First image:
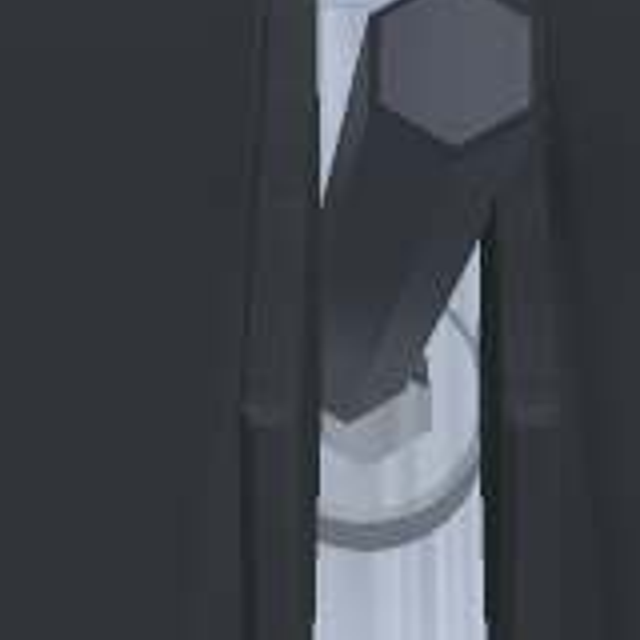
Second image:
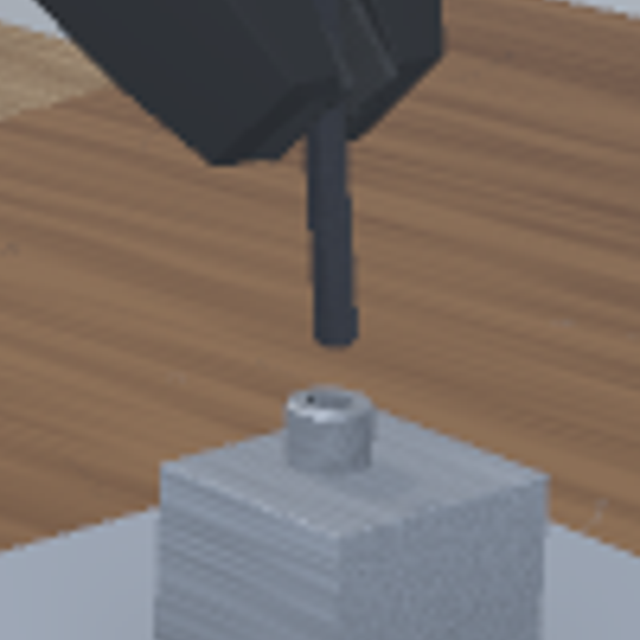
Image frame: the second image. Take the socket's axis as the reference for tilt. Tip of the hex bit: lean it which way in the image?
Left
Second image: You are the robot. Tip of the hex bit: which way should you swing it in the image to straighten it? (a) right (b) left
b
